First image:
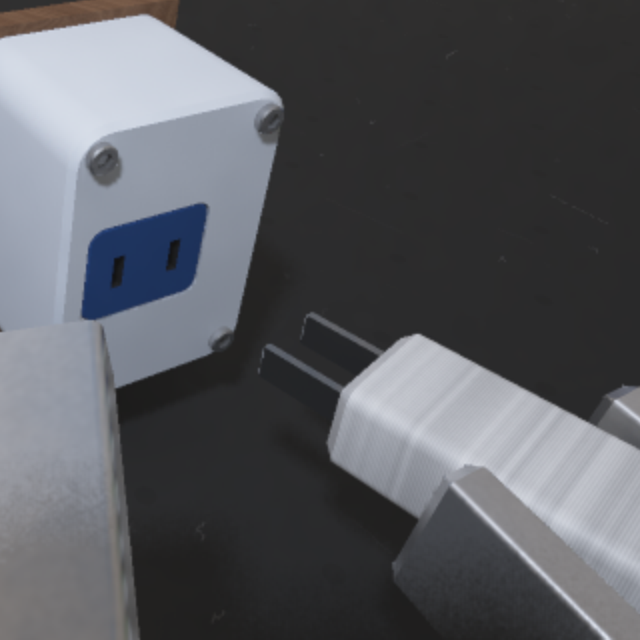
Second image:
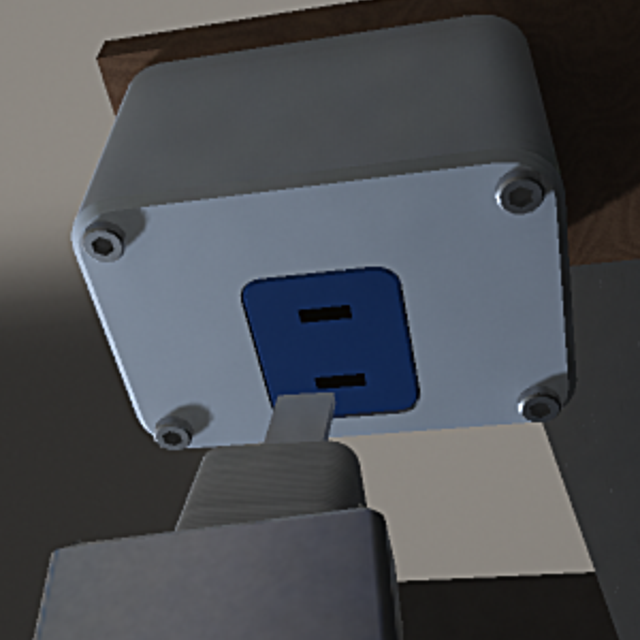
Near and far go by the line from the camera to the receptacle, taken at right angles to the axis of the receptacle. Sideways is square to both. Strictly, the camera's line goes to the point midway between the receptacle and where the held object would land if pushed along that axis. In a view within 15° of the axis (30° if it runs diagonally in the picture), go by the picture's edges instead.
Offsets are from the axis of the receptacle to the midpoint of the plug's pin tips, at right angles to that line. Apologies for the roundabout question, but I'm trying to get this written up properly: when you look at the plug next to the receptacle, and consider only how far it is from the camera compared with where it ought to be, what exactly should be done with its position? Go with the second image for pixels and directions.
Move it farther from the camera
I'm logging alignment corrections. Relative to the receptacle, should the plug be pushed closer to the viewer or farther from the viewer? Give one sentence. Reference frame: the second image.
It should be pushed farther from the viewer.
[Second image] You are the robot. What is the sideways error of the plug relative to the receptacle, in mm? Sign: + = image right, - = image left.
-1.4 mm
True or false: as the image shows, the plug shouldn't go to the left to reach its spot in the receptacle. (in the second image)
True
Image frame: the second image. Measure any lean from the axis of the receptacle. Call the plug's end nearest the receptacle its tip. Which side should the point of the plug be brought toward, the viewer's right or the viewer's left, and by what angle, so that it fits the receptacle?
The viewer's left, 5°
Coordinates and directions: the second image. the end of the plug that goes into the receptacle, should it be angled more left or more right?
left
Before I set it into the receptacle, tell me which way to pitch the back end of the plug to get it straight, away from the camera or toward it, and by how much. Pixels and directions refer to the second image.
Away from the camera by 14°
